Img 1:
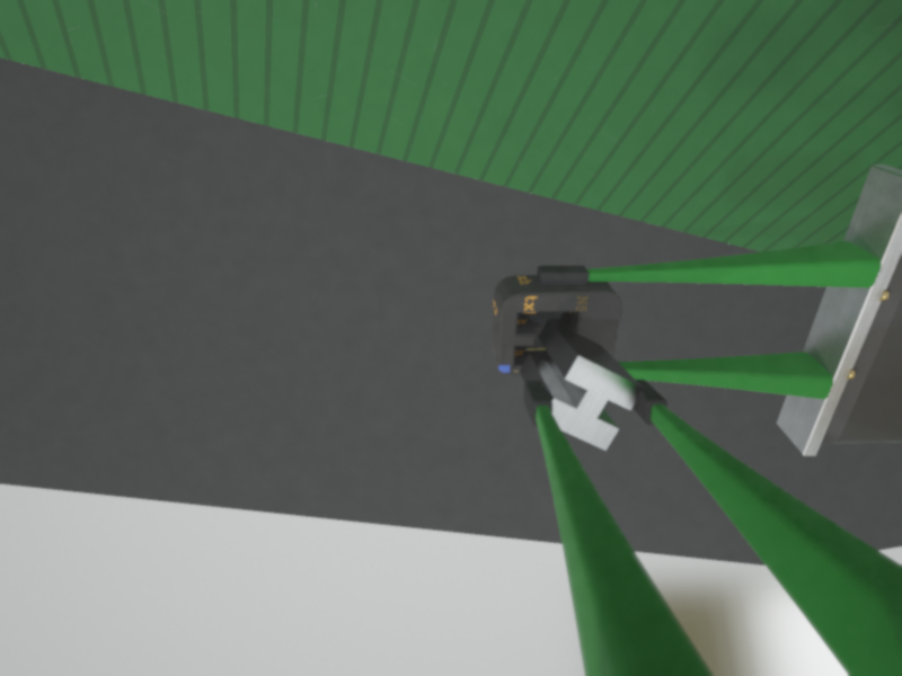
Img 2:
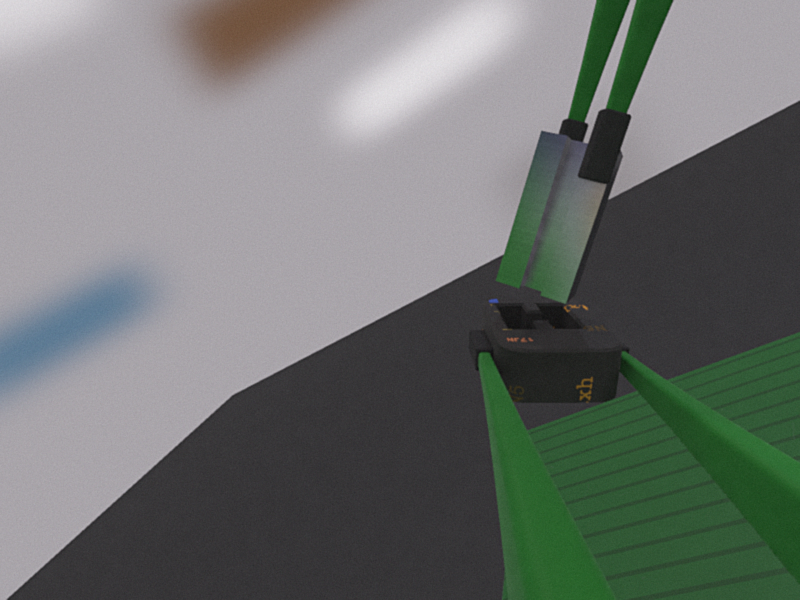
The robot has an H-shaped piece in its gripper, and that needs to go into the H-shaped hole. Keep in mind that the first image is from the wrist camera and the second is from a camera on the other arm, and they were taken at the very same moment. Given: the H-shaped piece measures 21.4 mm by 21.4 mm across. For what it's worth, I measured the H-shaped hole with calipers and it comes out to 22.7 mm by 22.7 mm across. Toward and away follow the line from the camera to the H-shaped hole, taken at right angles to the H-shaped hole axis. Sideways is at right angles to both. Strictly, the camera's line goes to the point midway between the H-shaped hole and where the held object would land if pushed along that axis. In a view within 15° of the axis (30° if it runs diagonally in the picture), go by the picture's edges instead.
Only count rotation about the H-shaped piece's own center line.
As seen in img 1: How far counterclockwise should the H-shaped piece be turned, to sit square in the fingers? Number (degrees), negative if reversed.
26

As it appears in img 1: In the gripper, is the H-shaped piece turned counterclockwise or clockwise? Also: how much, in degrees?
26 deg clockwise
